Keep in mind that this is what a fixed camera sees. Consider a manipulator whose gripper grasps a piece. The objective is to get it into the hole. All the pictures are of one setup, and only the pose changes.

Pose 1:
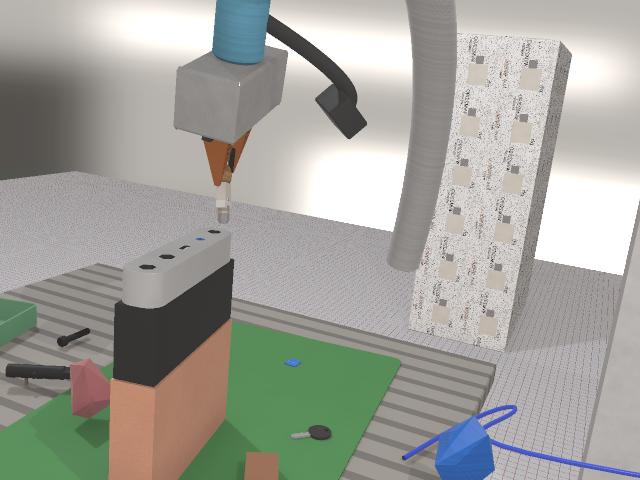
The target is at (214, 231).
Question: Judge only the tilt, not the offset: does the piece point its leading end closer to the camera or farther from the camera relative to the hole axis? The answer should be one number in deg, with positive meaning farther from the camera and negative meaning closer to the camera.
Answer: -19
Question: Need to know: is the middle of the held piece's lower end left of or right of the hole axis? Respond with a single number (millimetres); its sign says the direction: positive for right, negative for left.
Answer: +7.8
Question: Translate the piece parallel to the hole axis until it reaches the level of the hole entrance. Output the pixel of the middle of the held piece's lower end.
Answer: (223, 225)

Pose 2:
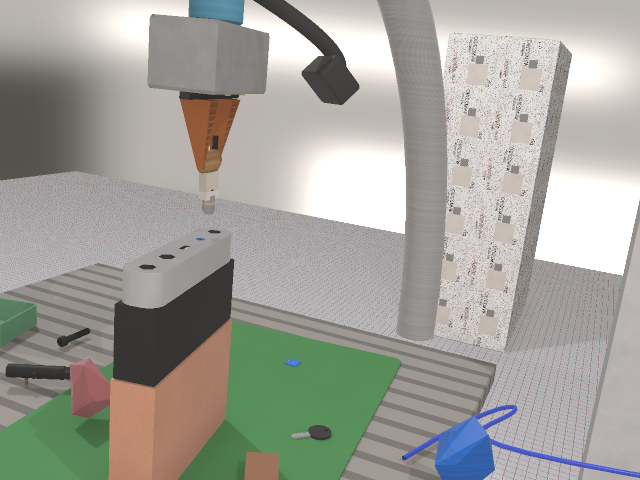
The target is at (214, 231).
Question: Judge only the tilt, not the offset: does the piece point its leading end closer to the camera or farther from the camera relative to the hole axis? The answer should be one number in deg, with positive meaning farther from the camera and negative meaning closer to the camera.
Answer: +5
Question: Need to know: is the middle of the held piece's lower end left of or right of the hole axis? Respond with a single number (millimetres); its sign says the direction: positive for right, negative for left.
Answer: -6.2
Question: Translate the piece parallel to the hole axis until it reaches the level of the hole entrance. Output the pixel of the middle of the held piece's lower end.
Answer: (207, 234)

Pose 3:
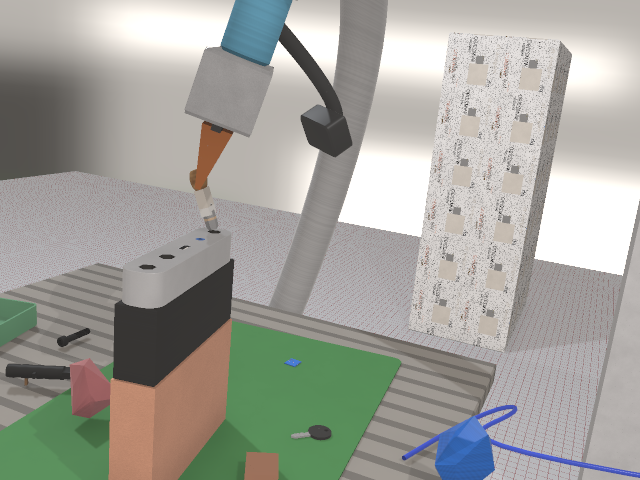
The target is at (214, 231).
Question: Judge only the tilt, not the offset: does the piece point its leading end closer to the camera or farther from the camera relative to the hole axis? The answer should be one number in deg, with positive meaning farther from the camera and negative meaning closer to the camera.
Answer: -4
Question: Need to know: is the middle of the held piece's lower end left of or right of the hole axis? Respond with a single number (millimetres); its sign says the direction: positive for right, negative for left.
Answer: -1.0
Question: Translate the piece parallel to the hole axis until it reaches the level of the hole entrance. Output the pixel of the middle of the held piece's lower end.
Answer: (213, 232)

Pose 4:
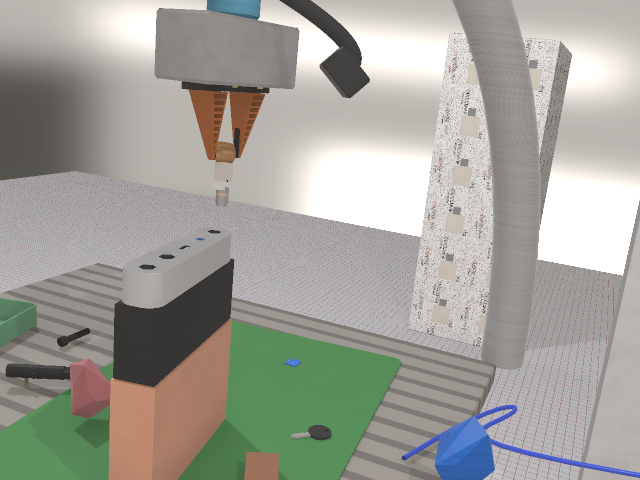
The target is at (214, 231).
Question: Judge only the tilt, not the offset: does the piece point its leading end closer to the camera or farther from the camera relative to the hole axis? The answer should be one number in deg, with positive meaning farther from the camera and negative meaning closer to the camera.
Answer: -12
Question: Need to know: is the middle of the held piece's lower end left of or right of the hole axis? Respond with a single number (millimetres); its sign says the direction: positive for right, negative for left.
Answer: +5.1
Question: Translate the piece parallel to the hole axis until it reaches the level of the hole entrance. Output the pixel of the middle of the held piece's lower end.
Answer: (219, 236)

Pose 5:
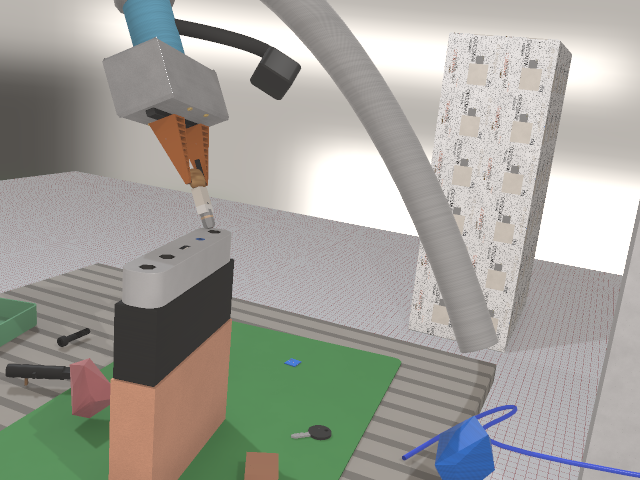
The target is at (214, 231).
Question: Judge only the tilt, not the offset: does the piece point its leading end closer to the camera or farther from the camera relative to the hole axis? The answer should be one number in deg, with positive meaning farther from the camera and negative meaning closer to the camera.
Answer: -21
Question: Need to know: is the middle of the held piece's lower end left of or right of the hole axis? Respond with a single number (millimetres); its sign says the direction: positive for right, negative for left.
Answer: -4.1
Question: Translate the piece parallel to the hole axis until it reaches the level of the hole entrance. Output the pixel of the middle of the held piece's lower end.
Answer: (209, 230)

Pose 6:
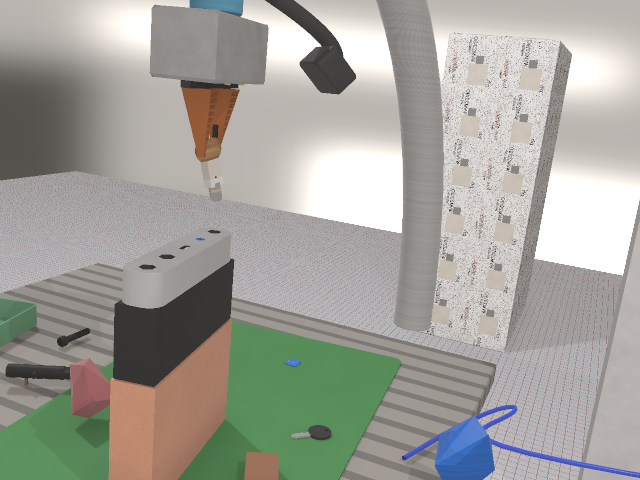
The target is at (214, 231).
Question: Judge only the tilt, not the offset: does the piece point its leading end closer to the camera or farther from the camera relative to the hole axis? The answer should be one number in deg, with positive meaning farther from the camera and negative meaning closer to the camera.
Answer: +4
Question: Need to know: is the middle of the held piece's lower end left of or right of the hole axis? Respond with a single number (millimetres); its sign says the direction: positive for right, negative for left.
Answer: +0.5
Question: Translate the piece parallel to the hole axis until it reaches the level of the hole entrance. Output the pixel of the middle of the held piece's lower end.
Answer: (214, 231)

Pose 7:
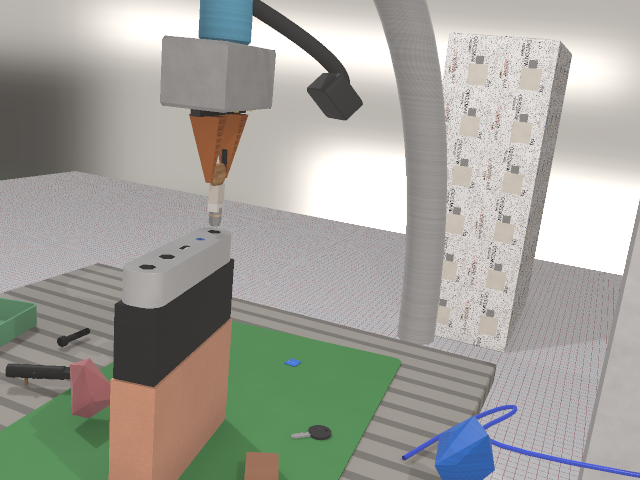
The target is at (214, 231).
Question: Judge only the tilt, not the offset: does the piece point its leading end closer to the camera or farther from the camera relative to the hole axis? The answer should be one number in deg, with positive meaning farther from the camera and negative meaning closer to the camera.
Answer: 0
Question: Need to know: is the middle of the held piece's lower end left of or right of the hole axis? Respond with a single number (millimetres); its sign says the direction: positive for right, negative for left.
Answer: 0.0
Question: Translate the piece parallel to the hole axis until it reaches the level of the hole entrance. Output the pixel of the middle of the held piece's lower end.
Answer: (214, 231)

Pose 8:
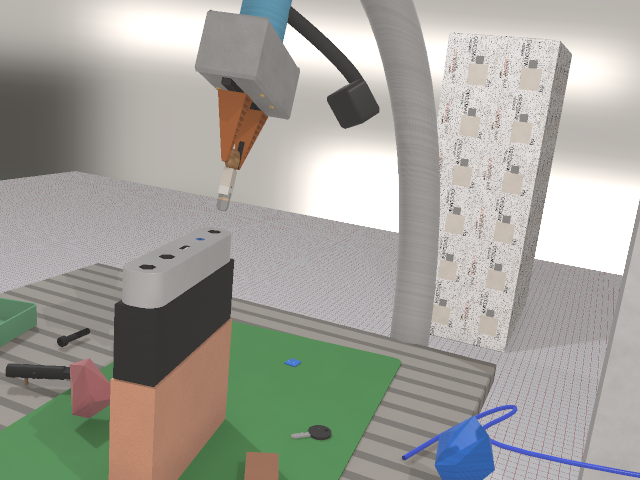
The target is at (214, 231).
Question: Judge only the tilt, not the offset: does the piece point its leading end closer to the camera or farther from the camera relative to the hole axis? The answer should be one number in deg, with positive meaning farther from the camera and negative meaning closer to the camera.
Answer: -17
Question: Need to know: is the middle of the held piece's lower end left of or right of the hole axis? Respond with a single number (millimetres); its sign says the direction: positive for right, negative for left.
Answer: +5.3
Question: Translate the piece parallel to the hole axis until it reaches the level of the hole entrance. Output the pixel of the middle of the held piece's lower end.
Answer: (220, 232)
